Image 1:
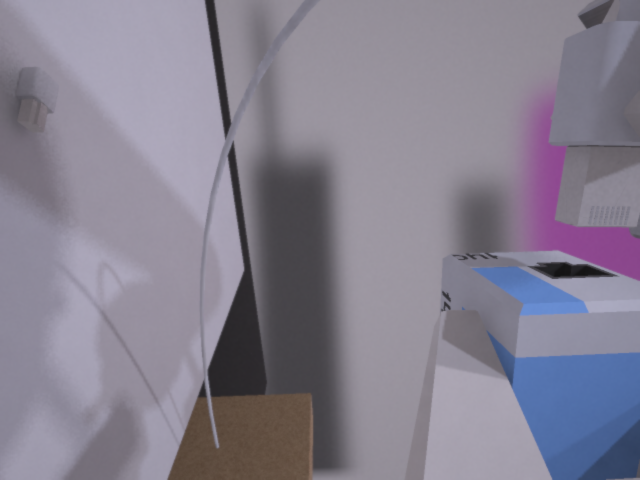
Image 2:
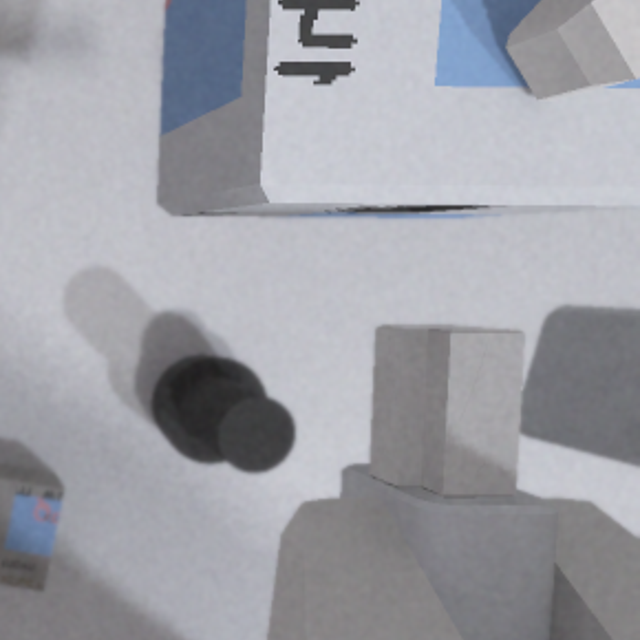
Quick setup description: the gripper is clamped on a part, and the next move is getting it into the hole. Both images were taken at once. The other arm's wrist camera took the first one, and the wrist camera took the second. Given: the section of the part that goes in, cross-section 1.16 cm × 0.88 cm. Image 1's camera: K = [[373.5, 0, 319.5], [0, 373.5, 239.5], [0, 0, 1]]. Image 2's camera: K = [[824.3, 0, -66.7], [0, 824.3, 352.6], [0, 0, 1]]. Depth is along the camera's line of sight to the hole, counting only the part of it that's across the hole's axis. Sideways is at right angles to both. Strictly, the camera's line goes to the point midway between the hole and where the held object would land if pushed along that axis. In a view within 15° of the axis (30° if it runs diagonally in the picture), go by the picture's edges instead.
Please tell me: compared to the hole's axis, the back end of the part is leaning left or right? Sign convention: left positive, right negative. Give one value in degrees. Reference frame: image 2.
-2
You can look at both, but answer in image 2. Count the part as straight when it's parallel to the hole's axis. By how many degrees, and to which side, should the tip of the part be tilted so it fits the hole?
2° to the right
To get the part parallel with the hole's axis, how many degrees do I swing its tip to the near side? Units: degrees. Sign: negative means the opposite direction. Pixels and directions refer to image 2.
2
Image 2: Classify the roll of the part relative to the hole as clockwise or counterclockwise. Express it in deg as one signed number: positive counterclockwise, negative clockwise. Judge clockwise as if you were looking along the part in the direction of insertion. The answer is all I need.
0
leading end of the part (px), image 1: (593, 224)
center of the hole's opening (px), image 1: (570, 271)
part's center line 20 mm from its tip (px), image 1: (613, 118)
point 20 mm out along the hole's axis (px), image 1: (582, 177)
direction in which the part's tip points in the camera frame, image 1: [-0.02, 0.97, 0.23]
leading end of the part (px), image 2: (447, 327)
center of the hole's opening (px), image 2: (411, 209)
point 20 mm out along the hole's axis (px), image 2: (394, 418)
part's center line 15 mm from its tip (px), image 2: (439, 482)
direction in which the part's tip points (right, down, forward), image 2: [0.00, -1.00, -0.08]
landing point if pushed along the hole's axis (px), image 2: (457, 209)
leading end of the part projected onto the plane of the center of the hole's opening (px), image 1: (586, 277)
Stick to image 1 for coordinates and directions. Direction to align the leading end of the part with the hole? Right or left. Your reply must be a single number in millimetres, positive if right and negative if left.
-2.8
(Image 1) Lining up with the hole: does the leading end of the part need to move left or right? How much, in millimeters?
2.8 mm left
